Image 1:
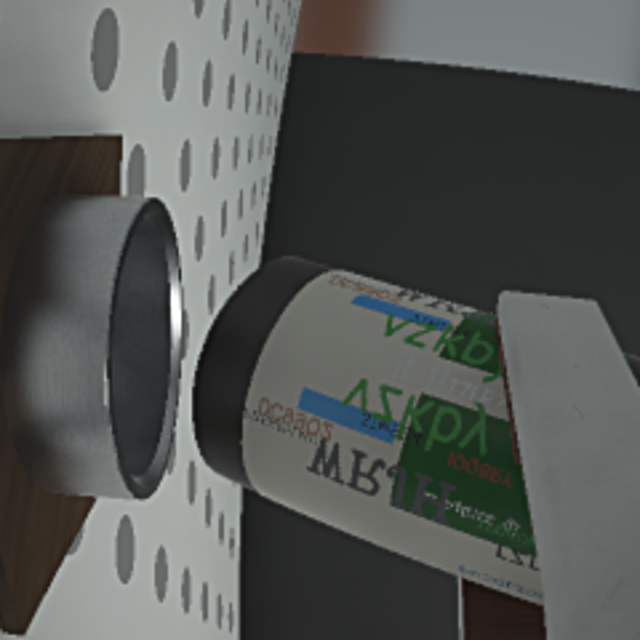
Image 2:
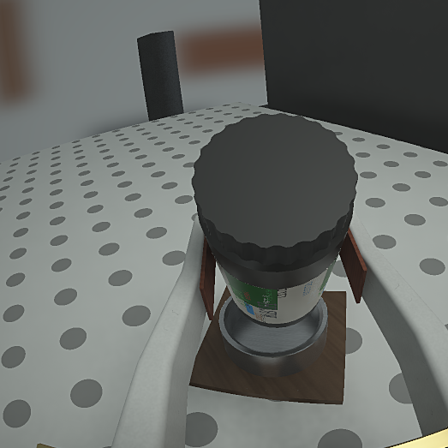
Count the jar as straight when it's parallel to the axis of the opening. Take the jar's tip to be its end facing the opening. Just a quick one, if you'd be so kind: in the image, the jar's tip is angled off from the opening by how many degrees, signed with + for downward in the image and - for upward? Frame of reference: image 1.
-16°
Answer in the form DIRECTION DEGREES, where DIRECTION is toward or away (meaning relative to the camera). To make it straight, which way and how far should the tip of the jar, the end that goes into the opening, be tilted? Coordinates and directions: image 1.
toward 26
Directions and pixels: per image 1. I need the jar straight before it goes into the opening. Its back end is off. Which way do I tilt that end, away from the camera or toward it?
Away from the camera.
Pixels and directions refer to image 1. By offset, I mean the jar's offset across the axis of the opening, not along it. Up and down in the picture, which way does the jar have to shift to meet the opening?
Up
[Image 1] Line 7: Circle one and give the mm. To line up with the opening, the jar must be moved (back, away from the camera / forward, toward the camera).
Forward, toward the camera, 1.8 mm
